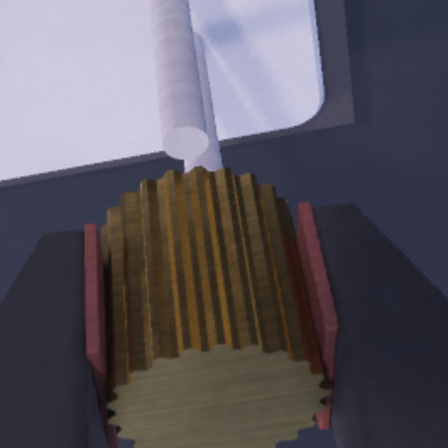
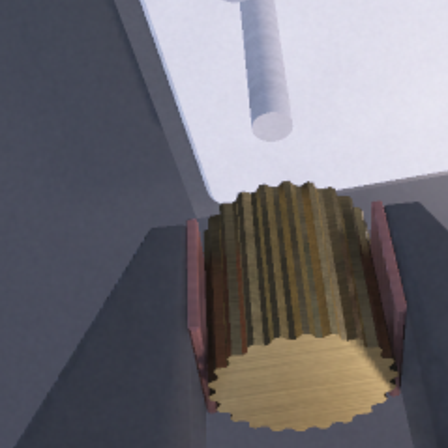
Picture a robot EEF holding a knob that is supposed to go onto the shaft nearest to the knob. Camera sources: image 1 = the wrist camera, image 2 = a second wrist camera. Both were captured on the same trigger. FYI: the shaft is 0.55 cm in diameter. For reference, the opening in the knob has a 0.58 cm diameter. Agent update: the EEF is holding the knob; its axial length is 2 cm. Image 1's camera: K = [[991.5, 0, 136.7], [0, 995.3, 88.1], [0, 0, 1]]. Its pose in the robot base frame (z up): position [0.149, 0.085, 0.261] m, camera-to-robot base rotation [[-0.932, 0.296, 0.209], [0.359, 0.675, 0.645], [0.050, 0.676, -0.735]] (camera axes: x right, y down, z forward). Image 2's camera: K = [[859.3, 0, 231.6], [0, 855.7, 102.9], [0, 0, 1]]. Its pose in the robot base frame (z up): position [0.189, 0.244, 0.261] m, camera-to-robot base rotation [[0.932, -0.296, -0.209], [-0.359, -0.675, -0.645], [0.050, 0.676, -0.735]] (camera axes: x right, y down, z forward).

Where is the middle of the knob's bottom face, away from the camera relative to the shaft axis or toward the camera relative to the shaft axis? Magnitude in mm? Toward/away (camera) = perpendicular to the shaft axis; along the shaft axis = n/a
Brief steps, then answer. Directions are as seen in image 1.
Image 1: leading end at (196, 231), shaft at (185, 143)
Image 2: leading end at (284, 235), shaft at (272, 127)
Let g be the gap along the axis, d the offset away from image 1's camera, and s the offset to the right in image 1
s ≈ 0.1 mm
In image 1 it looks 9.1 mm out along the axis: 0.72 g + 0.69 d = 9.1
In image 2 it looks 13.2 mm out along the axis: 0.7 g - 0.71 d = 13.2
Solving: g = 15.7 mm, d = -3.2 mm
So: Toward, 3.2 mm
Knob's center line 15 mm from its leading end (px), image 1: (212, 358)
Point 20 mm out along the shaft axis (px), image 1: (202, 283)
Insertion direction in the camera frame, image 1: [-0.05, -0.68, 0.74]
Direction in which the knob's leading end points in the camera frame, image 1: [-0.05, -0.68, 0.74]
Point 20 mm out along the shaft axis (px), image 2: (287, 248)
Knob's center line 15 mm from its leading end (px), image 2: (298, 344)
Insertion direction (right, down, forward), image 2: [-0.05, -0.68, 0.74]
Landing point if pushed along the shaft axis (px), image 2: (273, 143)
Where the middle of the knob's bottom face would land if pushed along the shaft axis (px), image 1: (183, 124)
